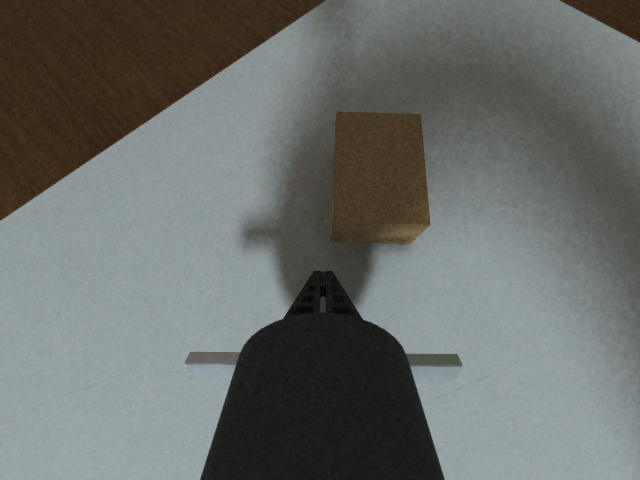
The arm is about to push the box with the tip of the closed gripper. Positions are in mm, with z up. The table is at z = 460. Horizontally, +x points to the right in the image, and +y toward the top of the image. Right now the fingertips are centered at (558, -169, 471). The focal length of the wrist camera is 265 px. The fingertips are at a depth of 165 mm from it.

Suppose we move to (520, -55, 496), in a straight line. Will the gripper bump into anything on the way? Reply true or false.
false
